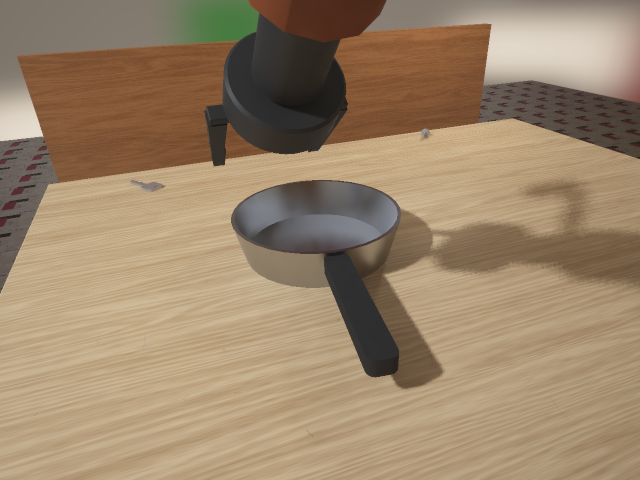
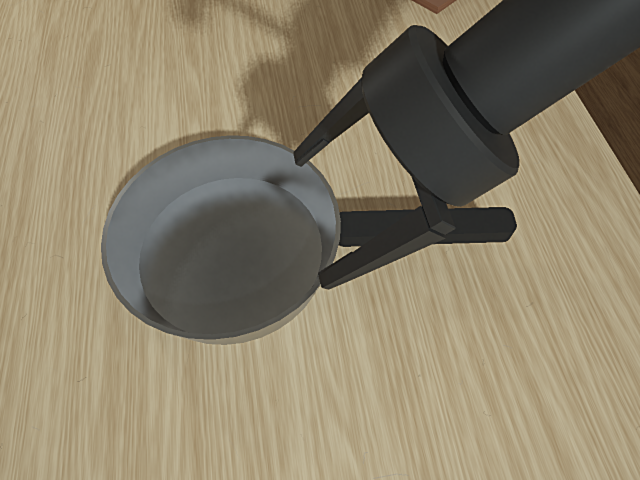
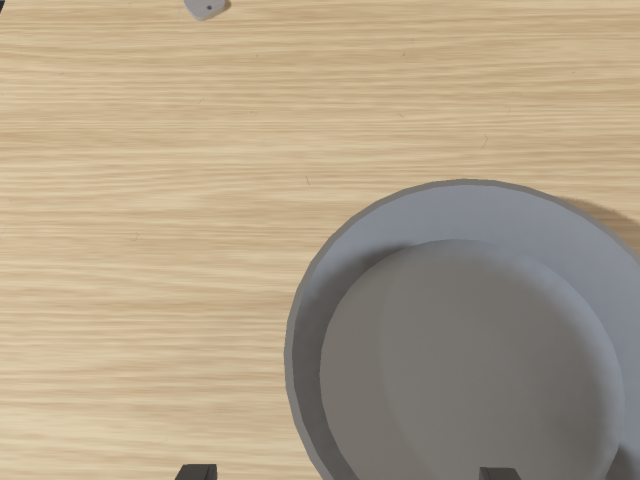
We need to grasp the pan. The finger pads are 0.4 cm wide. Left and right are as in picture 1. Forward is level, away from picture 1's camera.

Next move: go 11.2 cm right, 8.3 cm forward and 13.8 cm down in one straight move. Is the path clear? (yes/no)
no
